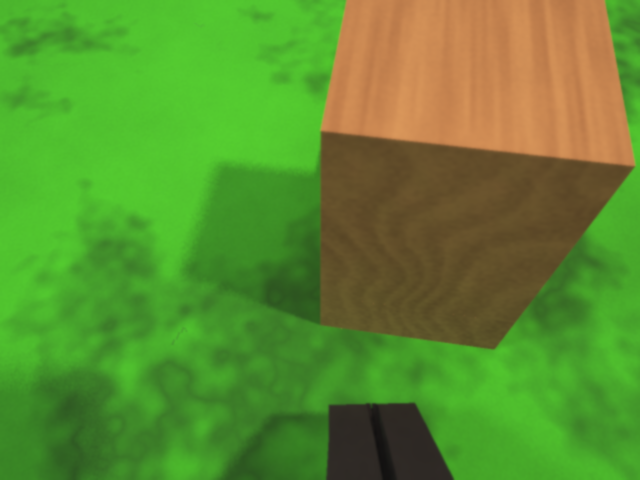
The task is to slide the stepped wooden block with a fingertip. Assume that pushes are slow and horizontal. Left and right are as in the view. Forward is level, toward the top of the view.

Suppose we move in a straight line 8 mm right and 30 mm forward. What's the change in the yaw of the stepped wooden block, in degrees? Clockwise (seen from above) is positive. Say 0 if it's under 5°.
0
